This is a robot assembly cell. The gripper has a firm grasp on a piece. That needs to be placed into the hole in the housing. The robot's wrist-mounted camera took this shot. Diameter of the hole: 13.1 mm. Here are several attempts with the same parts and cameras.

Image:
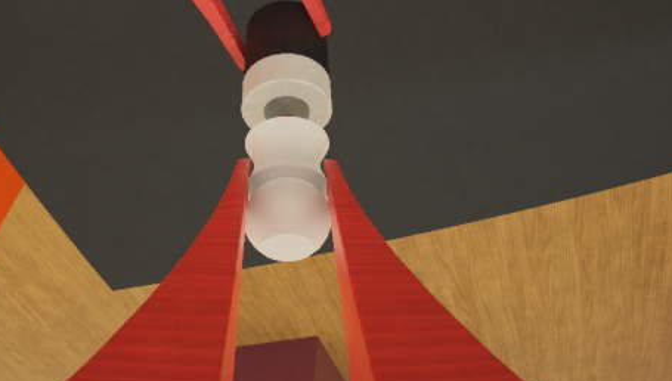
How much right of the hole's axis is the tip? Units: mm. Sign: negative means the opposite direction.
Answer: 0.0
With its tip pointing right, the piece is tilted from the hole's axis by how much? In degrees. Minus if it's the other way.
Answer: 0
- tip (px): (286, 119)
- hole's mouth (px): (286, 112)

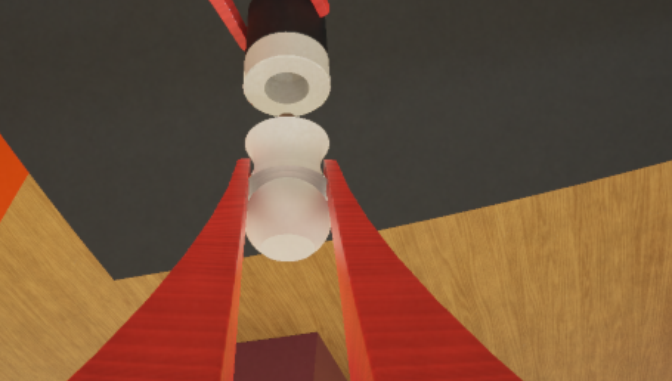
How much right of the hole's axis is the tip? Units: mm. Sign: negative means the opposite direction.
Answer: 0.0
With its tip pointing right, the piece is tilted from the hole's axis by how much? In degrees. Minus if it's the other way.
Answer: 0
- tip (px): (287, 119)
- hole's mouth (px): (286, 88)

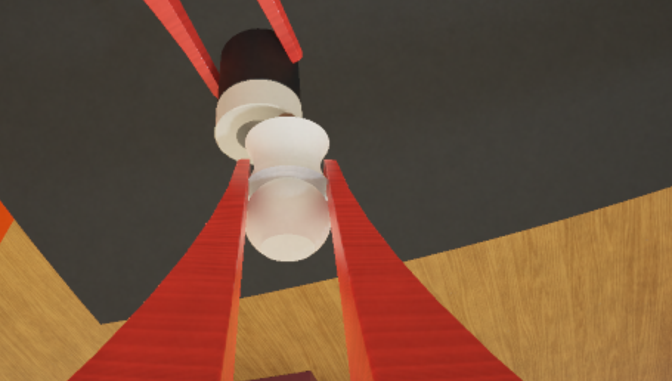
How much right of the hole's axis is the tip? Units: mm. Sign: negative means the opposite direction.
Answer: 8.0
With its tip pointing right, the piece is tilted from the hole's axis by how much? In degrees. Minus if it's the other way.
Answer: 1
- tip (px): (287, 119)
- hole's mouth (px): (258, 136)

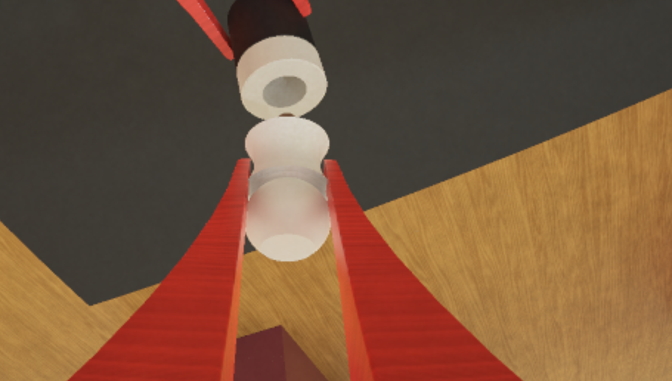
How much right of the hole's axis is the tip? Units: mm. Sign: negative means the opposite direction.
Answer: -1.2
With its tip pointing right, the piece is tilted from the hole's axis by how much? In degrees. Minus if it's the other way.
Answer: 10
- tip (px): (287, 119)
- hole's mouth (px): (284, 92)
